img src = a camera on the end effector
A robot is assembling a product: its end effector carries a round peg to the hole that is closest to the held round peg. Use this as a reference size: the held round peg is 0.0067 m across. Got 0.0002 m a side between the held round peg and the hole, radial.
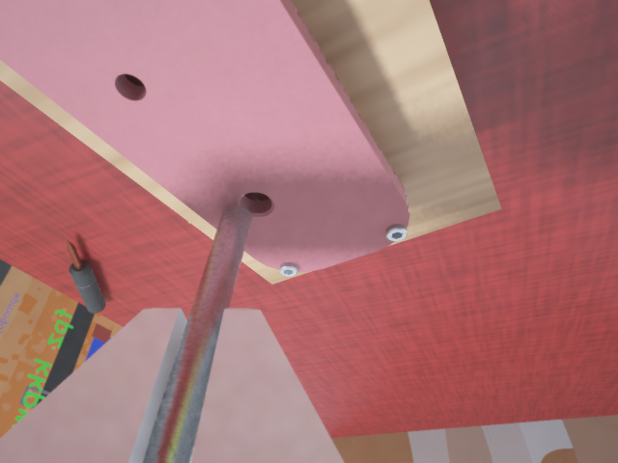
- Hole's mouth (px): [256, 205]
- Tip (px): [237, 215]
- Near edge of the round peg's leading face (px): [238, 205]
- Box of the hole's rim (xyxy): [240, 194, 271, 215]
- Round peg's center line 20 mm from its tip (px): [214, 294]
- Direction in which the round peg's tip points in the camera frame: [0.10, -0.78, 0.62]
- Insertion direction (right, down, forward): [0.00, -0.78, 0.62]
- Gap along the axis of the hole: 2 mm
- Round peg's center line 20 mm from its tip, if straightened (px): [225, 294]
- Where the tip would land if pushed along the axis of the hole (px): [238, 209]

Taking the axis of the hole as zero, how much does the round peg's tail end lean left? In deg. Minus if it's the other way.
5.7

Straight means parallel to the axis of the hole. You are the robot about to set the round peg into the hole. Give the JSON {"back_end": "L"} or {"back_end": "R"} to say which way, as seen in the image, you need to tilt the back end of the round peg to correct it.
{"back_end": "R"}

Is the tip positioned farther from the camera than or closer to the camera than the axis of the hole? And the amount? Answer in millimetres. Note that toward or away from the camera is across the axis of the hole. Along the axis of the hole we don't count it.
2 mm farther

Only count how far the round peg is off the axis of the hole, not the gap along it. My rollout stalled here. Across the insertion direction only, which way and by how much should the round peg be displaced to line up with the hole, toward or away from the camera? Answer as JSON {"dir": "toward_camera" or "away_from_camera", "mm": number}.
{"dir": "toward_camera", "mm": 2}
